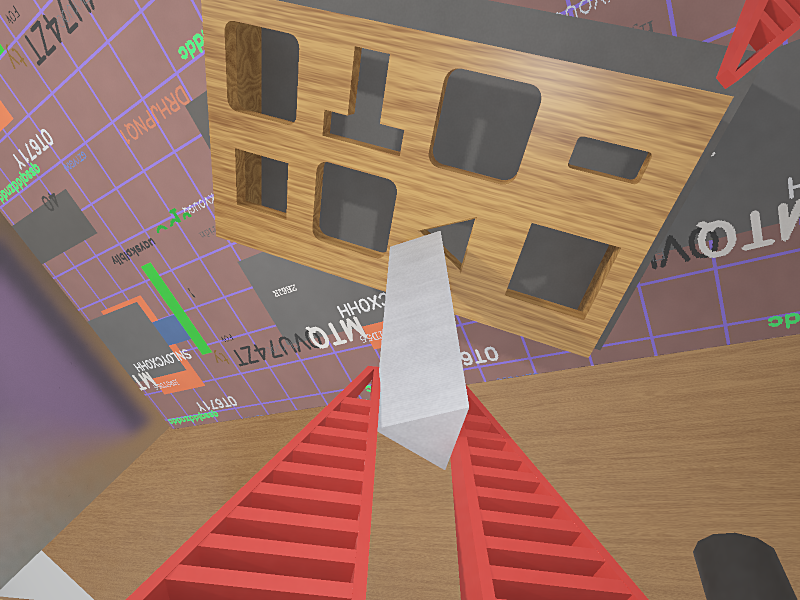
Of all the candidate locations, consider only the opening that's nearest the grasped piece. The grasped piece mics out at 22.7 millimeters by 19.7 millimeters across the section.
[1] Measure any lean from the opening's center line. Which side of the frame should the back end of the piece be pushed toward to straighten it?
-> Left

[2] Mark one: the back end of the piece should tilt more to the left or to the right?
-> left

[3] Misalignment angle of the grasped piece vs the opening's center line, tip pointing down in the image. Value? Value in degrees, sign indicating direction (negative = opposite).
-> -3

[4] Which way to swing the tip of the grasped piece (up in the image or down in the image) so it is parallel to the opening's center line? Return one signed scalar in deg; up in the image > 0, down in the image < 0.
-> -3

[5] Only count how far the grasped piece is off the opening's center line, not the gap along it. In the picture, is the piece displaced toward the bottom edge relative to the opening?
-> Yes

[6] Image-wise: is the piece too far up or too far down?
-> Too far down
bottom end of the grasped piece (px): (419, 252)
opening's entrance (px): (451, 241)
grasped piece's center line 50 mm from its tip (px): (423, 317)
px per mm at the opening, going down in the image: 2.2
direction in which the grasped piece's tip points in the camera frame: [0.02, -0.53, 0.85]
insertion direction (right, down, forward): [0.30, -0.47, 0.83]
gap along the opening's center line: 0.30 cm
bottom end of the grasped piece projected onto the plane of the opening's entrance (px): (421, 249)
